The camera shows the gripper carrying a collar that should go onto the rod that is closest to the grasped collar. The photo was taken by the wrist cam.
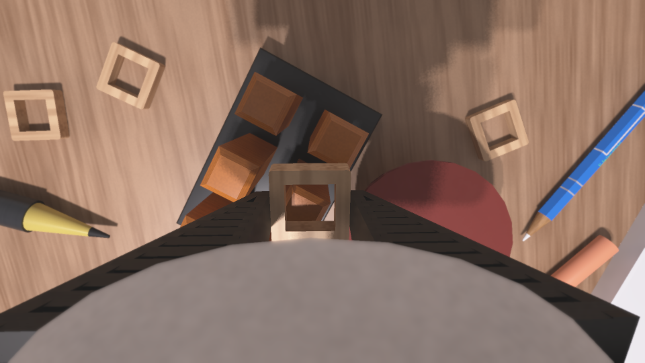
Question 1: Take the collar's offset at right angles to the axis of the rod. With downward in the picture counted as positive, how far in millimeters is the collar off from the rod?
-6 mm
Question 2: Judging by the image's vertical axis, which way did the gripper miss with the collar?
Up
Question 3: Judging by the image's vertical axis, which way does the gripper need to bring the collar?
Down
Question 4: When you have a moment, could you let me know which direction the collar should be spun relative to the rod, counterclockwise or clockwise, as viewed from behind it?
Clockwise
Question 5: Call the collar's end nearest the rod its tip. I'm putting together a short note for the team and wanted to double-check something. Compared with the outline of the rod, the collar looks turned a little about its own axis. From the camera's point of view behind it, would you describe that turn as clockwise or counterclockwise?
Counterclockwise
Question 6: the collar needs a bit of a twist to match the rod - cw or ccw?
cw
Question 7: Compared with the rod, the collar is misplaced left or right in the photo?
Right
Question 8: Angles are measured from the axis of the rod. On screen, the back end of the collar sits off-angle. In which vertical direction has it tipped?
Down
